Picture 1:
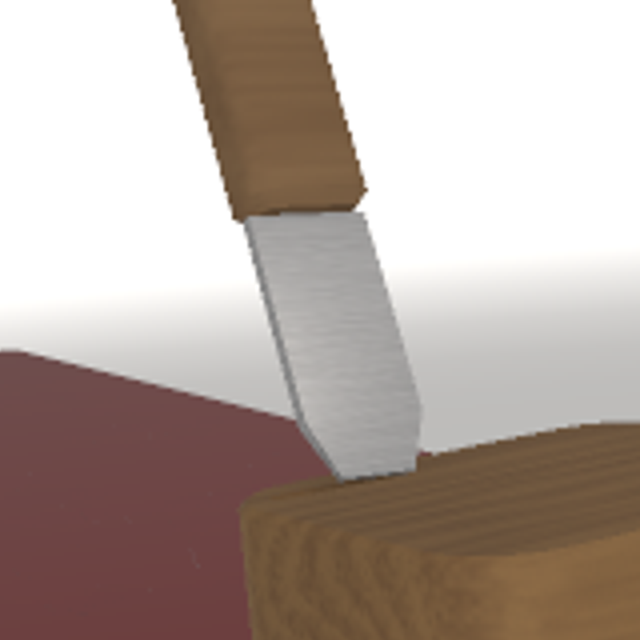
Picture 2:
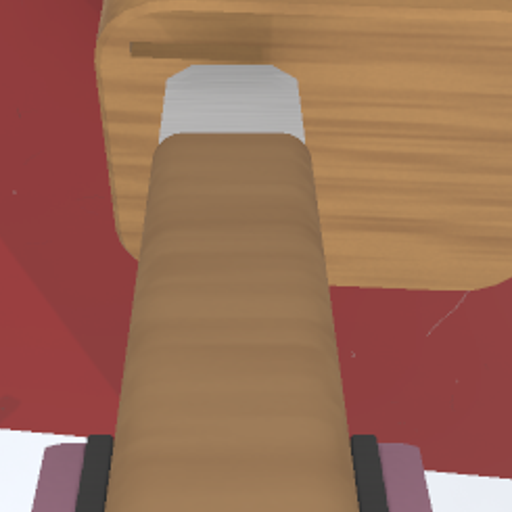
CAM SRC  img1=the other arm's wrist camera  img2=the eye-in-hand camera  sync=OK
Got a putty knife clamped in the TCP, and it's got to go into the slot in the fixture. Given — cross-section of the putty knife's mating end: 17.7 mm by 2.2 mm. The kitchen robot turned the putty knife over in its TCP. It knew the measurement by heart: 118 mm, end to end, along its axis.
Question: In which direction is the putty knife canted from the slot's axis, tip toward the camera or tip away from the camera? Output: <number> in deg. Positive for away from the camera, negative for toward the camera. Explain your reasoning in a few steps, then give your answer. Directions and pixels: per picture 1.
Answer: If it were straight, the putty knife would be seen about 79° from end-on
It's seen about 105° from end-on
Its rear end leans 105 - 79 = 26° away from the camera, so its tip points toward the camera
Answer: -26
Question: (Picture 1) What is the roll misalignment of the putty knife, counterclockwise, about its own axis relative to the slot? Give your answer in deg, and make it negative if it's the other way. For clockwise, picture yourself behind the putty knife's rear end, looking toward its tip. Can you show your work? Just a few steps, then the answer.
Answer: Across its tip, its midline runs from (340, 480) to (413, 471)
Matched to the slot, that would run from (340, 480) to (413, 471)
So it's rolled about 0°
Answer: 0
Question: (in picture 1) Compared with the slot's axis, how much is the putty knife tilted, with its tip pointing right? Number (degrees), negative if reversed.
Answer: 10
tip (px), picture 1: (377, 475)
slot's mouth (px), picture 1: (335, 486)
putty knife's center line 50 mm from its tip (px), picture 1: (280, 132)
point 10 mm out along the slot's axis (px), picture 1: (328, 410)
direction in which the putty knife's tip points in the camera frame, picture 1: [0.28, 0.93, -0.26]
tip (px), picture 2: (231, 68)
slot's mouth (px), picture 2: (195, 51)
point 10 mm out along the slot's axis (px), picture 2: (189, 103)
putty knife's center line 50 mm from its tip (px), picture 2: (231, 214)
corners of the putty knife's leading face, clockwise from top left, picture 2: (193, 64), (270, 64), (270, 71), (193, 71)
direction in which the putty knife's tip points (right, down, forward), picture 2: [0.00, -0.39, 0.92]
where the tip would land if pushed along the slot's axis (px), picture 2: (232, 64)
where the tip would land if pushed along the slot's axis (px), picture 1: (378, 481)
